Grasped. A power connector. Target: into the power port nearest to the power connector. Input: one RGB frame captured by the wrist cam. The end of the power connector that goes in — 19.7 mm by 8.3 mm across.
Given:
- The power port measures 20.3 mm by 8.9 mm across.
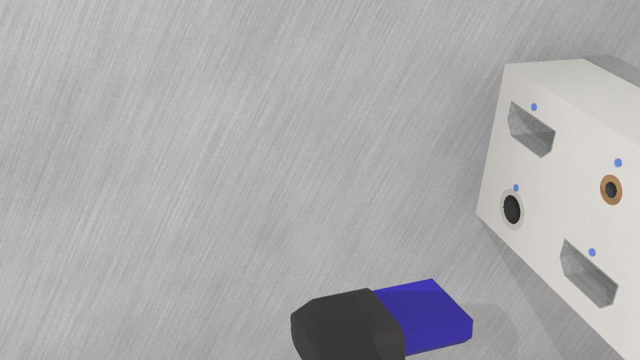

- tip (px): [451, 312]
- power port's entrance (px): [586, 276]
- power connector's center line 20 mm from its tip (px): [375, 329]
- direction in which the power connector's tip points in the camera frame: [0.95, -0.15, 0.26]

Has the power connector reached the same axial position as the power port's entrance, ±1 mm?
no
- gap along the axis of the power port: 36.8 mm

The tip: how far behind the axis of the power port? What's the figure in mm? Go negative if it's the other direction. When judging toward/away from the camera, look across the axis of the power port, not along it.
4.3

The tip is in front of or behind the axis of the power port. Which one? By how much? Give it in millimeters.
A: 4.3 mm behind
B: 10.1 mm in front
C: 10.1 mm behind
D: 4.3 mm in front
A

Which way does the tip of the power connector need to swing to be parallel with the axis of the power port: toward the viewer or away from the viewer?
away

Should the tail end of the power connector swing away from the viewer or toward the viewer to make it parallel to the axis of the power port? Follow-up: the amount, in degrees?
2° toward

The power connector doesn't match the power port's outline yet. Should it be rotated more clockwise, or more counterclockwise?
It should be rotated more clockwise.

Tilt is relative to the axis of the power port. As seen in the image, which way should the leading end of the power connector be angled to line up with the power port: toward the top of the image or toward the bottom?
bottom

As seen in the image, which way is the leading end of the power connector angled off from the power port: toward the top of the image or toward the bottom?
top
